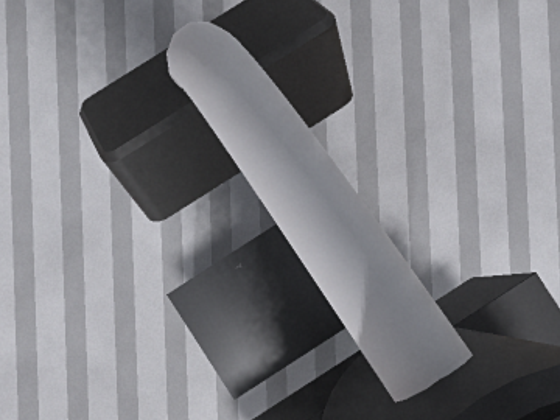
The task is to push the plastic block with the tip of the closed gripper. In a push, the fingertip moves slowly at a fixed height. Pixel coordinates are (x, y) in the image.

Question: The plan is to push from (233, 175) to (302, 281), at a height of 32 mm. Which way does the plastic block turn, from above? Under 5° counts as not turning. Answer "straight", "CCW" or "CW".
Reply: CW
